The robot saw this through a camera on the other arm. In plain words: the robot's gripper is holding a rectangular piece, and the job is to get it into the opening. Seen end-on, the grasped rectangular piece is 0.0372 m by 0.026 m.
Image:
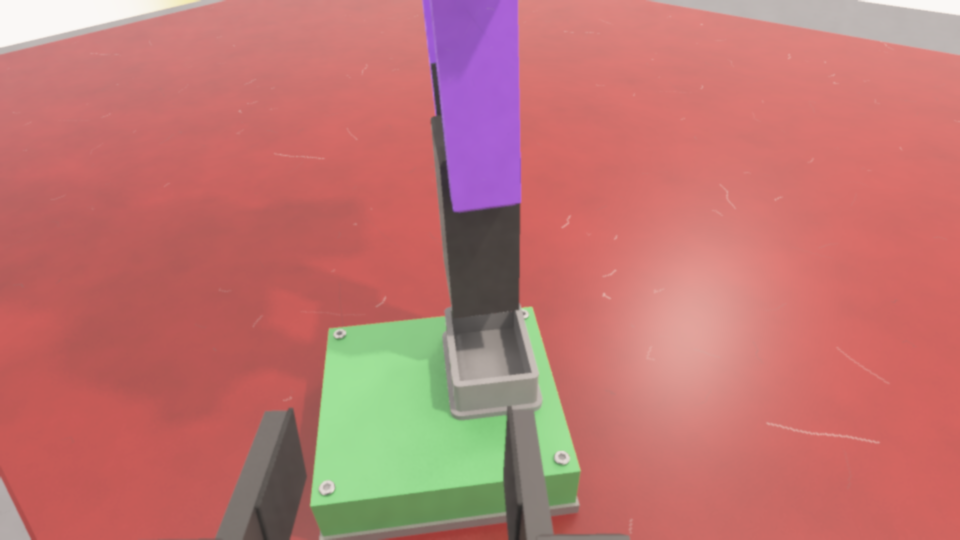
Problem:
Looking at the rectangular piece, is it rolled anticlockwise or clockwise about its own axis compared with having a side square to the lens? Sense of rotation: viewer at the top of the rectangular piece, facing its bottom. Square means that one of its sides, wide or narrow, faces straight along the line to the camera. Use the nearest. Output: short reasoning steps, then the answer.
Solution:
Across its bottom, its midline runs from (451, 289) to (507, 282)
Square to the camera, that would run from (450, 287) to (507, 284)
So it's rolled about 7° anticlockwise
Answer: anticlockwise
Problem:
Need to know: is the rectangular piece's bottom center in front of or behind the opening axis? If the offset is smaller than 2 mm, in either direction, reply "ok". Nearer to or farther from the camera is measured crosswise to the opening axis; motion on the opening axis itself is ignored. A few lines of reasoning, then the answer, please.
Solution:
Bottom at (479, 286), opening at (488, 340)
Gap along the axis ≈ 11.9 mm
Pushed straight in, it lands at (480, 307)
Its miss has a component of 33.0 px away from the viewer
Scale that way ≈ 1.7 px/mm
Offset = 33.0 / 1.7 = 19.4 mm
Answer: behind
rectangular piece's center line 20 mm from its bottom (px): (477, 247)
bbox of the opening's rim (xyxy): [450, 304, 532, 381]
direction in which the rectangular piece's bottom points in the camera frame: [0.04, 0.78, 0.63]
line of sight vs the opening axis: 44°
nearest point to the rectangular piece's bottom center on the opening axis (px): (488, 318)
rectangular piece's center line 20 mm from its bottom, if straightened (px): (478, 247)
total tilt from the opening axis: 1°
